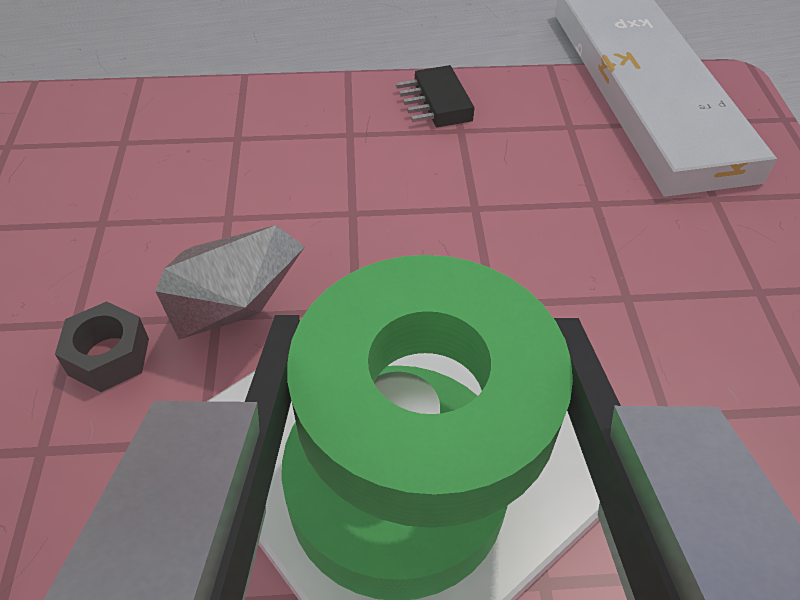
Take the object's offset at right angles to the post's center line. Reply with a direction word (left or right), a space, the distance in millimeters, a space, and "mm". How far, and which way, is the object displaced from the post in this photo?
right 5 mm
